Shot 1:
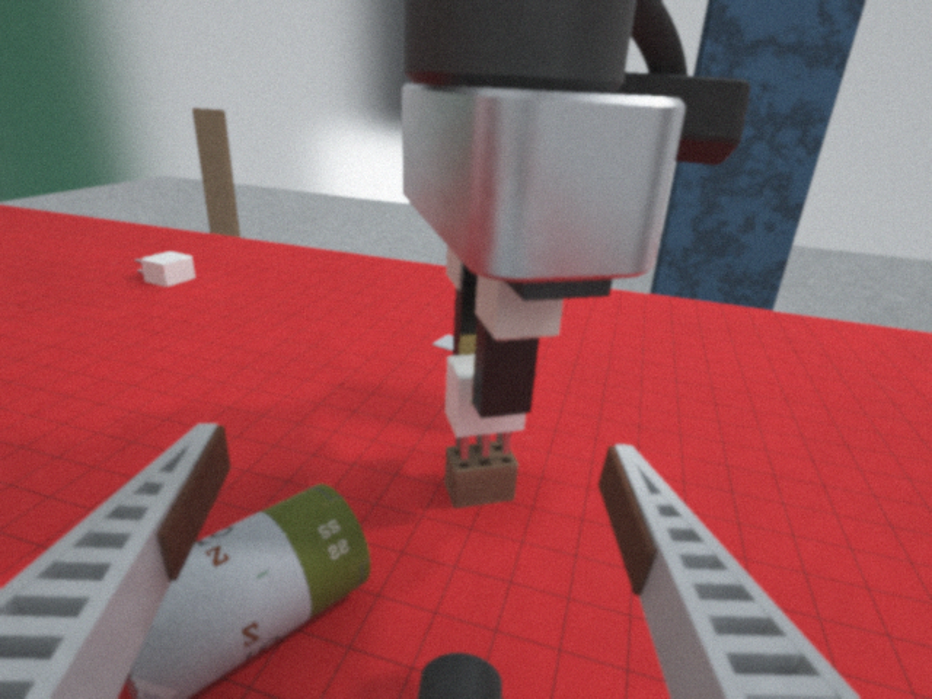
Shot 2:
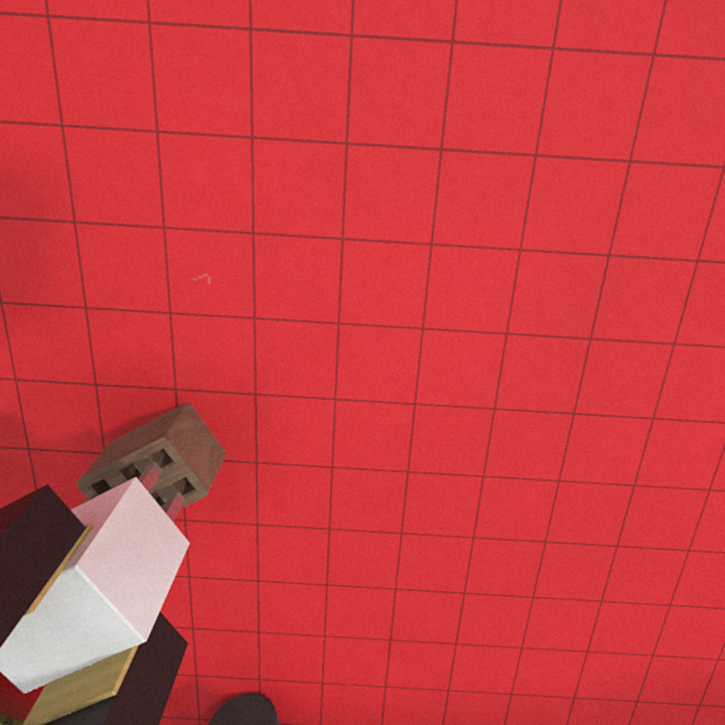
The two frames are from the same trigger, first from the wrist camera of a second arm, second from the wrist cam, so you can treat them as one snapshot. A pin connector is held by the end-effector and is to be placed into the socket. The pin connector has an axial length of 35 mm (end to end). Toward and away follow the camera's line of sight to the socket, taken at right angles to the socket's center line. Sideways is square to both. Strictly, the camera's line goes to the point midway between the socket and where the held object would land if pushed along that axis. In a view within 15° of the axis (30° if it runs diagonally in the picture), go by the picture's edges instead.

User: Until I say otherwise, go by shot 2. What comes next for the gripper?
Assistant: It's lined up and straight, so push it straight in.
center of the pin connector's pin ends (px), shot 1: (481, 448)
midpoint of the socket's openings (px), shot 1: (481, 455)
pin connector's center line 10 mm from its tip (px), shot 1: (483, 425)
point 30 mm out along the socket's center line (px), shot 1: (486, 385)
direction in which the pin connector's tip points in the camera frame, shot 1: [-0.05, 0.90, 0.42]
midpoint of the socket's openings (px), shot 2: (142, 488)
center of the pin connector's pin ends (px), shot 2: (135, 498)
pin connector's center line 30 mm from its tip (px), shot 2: (65, 607)
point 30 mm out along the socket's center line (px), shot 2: (75, 592)
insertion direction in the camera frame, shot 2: [0.02, -0.38, 0.93]
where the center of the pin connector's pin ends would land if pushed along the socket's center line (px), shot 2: (141, 489)
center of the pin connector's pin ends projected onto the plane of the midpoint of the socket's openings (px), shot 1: (481, 455)
